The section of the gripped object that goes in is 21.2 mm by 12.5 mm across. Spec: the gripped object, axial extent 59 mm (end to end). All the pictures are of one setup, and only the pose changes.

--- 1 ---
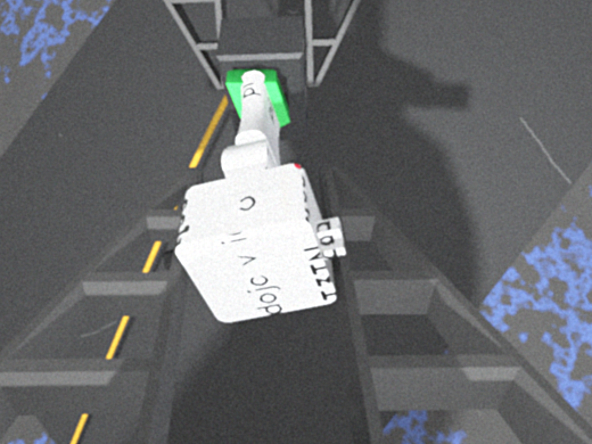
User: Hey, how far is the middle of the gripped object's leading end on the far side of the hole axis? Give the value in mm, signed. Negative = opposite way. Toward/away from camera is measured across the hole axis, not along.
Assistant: -6.3
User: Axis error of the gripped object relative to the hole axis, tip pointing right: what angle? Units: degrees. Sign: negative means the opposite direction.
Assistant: -2
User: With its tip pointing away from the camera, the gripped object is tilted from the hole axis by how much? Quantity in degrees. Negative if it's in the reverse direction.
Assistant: 17
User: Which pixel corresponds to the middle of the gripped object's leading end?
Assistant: [261, 88]
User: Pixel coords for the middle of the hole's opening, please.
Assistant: [263, 93]

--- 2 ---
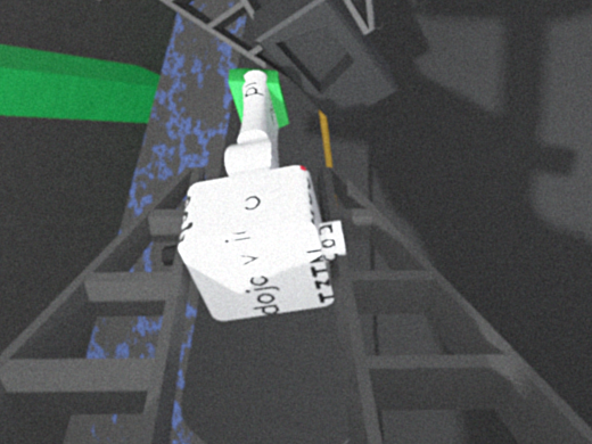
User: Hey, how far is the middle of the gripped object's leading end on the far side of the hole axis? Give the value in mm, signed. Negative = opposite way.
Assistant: 2.5
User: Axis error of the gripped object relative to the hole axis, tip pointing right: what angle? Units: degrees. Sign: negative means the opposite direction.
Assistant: 2
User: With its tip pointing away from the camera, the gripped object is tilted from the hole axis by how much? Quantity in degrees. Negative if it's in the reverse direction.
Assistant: 4
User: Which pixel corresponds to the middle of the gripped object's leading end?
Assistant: [261, 88]
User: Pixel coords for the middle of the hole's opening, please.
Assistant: [320, 57]

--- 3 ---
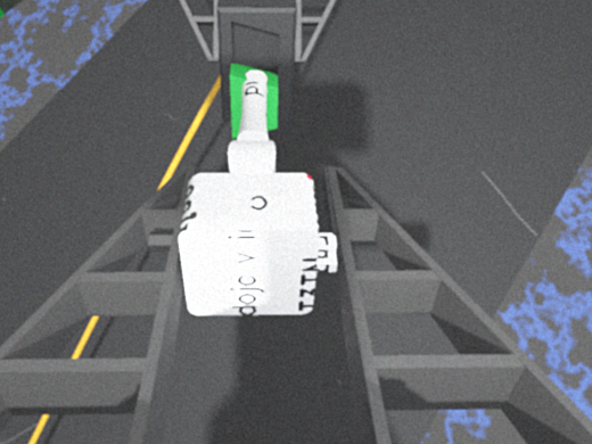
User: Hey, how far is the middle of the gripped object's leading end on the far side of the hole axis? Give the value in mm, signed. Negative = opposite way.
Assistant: 0.0
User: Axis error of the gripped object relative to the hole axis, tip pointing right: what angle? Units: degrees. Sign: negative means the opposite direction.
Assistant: 0
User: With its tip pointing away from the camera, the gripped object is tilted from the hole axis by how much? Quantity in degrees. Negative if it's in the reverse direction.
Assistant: 0
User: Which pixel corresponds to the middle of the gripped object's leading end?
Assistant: [254, 88]
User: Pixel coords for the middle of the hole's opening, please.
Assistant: [255, 55]

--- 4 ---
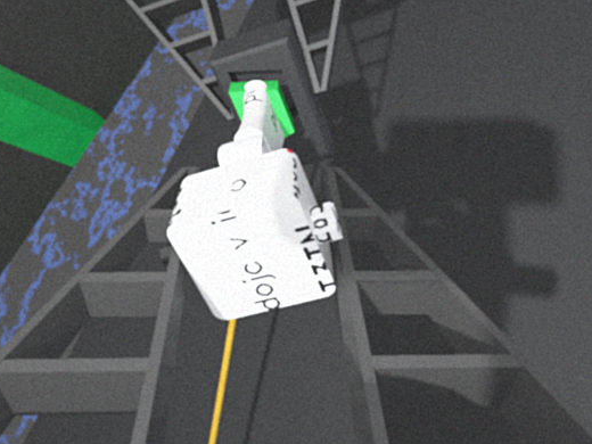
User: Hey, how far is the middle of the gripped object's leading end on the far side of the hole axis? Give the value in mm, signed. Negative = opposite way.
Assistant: -0.4
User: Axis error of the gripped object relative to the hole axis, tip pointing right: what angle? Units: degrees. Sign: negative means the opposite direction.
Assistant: 0
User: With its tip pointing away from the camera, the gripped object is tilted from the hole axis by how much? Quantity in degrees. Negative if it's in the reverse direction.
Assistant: 1
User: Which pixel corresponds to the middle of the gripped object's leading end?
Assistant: [265, 101]
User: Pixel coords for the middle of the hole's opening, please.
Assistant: [266, 99]

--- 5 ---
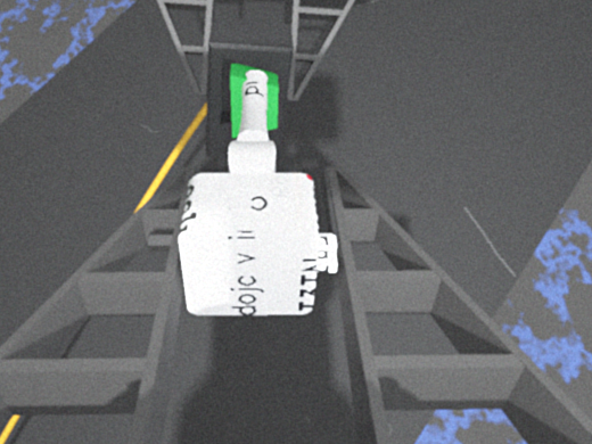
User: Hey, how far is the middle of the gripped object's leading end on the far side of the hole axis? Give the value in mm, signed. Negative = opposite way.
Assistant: -5.3
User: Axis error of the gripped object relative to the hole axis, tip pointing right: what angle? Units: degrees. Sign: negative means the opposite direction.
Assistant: 0
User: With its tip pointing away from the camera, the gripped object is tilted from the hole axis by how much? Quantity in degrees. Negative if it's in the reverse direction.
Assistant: 0
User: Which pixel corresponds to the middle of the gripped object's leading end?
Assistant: [255, 88]
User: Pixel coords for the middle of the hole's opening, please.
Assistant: [246, 93]

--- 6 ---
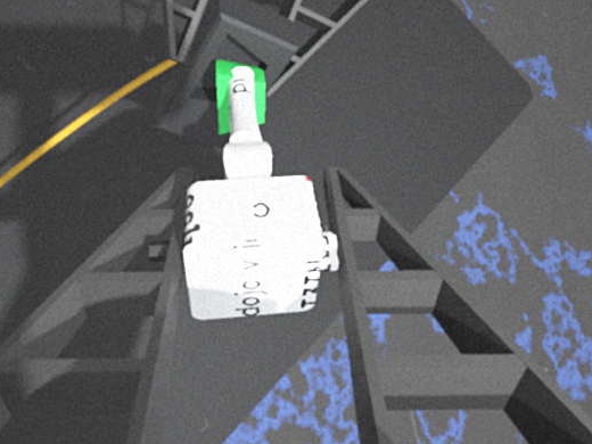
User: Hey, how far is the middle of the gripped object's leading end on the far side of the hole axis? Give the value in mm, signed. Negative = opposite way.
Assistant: 2.5
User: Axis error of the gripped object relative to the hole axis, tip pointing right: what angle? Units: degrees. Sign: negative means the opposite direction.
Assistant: 0
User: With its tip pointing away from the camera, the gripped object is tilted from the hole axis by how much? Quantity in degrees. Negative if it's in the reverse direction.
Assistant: 0
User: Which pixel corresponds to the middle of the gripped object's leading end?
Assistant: [239, 83]
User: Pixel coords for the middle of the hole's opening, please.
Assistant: [231, 76]

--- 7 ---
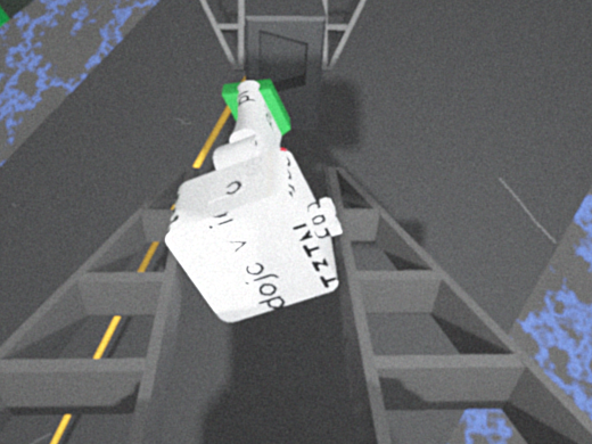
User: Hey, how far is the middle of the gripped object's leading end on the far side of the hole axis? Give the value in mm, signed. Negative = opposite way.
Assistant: 3.3
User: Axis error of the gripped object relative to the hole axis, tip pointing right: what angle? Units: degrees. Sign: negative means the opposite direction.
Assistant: 0
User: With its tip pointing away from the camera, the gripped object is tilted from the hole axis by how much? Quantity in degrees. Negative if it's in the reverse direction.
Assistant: 7
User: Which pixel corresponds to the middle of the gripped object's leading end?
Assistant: [260, 100]
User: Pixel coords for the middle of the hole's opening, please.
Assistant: [282, 64]

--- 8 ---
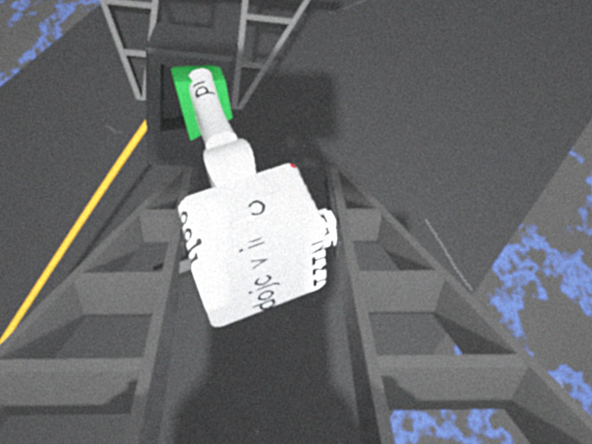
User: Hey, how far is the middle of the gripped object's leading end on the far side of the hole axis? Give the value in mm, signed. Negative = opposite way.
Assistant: -8.1
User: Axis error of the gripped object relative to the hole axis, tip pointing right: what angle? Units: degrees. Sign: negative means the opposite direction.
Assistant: -19
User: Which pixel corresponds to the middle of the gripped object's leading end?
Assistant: [198, 85]
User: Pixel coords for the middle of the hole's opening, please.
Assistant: [186, 101]
